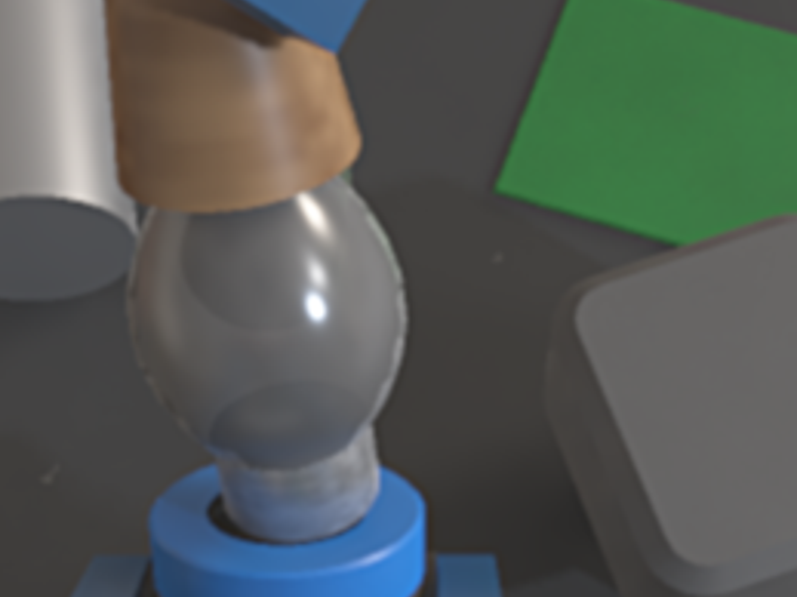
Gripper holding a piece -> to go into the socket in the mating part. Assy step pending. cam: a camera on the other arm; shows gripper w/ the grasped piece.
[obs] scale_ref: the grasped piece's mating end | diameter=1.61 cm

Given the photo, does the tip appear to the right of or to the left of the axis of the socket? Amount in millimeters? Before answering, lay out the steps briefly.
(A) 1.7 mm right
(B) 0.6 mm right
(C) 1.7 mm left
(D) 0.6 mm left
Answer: Tip at (303, 496), socket at (287, 508)
Gap along the axis ≈ 1.7 mm
Pushed straight in, it lands at (303, 510)
Its miss has a component of 16.5 px to the right
Scale that way ≈ 9.59 px/mm
Offset = 16.5 / 9.59 = 1.7 mm
So: A
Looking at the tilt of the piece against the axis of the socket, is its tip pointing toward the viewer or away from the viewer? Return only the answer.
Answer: Away
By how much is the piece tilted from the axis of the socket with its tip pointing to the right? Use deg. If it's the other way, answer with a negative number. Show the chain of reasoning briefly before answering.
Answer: Tip at (303, 496)
30 mm back along its center line: (252, 232)
If it were straight, that would be at (291, 208)
The difference has a component of 39.5 px to the left
At about 10.89 px/mm, that's 39.5 / 10.89 = 3.6 mm
Its rear end leans asin(3.6 / 30) = 7° that way, so its tip points to the right
So: 7
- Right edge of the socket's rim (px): (367, 504)
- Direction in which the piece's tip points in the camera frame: [0.10, 0.77, 0.63]
